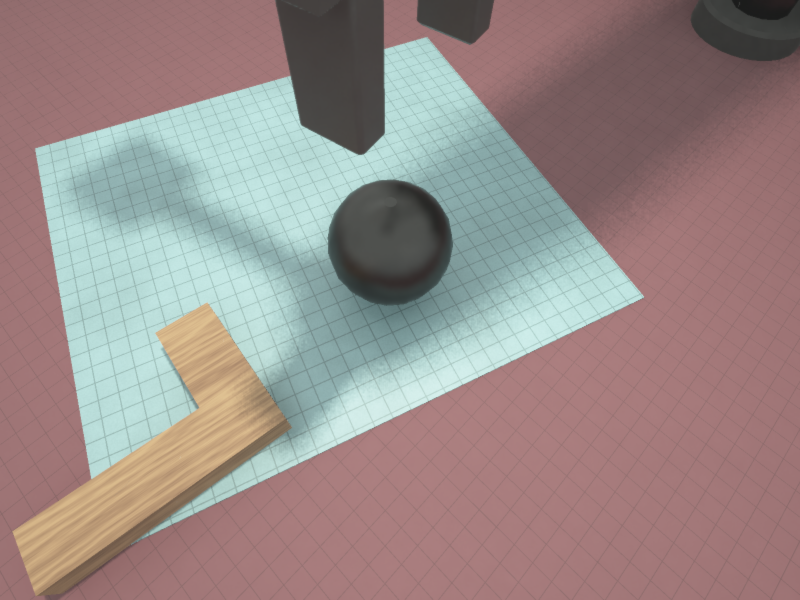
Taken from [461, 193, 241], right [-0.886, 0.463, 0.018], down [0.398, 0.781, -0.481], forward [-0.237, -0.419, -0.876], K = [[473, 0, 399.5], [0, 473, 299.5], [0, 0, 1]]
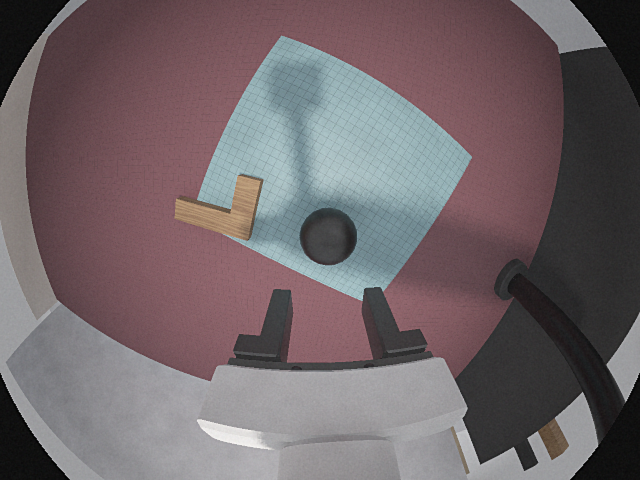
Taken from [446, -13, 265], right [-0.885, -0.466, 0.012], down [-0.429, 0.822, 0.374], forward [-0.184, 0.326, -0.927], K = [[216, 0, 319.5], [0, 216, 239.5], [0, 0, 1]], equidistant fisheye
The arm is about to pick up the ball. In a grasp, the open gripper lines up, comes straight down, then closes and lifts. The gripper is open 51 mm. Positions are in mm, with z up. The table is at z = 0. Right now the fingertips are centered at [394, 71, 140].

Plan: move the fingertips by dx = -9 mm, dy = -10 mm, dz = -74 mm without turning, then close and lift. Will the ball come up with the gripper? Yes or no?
No
